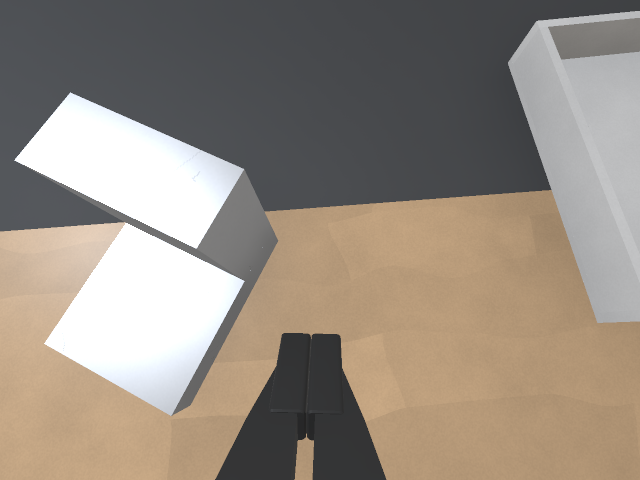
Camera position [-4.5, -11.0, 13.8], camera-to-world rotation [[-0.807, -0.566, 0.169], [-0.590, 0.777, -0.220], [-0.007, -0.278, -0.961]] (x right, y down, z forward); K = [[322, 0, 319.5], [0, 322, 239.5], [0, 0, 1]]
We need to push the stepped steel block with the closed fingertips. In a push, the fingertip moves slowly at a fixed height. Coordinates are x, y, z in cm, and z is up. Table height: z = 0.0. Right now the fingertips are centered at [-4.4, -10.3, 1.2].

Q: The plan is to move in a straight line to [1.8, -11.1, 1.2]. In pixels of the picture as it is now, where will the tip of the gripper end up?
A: [200, 236]

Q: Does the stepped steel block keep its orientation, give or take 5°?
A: No.

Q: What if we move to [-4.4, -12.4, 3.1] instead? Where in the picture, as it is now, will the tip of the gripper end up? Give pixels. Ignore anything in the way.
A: [346, 295]

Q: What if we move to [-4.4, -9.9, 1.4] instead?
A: [303, 357]

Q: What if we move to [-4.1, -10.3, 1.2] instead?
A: [303, 340]

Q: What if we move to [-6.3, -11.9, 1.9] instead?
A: [380, 344]

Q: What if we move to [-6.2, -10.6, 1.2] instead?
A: [354, 369]
